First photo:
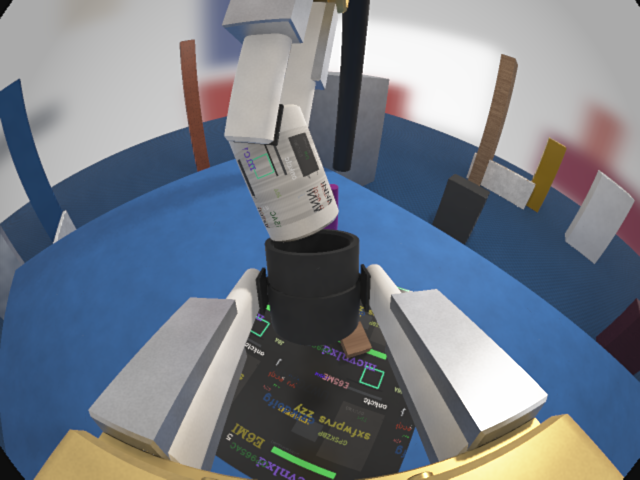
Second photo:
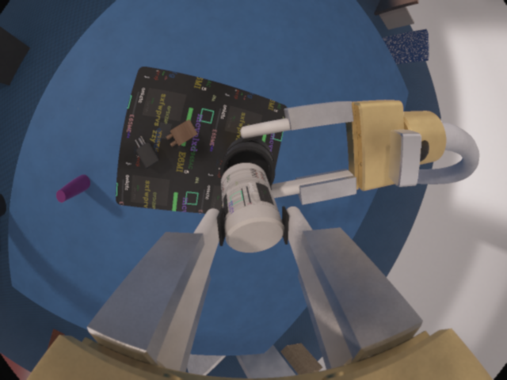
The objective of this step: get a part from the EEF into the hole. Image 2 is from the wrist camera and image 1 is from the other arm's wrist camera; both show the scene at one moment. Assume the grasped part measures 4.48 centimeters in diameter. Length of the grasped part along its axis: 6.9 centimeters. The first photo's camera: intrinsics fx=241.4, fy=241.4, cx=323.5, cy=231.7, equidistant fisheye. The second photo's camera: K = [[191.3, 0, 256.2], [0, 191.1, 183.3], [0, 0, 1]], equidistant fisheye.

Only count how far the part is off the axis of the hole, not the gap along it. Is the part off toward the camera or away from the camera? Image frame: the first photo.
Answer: away from the camera
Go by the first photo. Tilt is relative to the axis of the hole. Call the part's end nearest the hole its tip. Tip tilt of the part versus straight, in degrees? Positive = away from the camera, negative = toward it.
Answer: +5.8°
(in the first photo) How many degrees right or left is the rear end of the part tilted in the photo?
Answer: 19.2° left.
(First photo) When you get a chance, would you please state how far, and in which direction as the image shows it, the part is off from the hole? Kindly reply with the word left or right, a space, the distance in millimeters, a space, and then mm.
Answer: left 3.9 mm
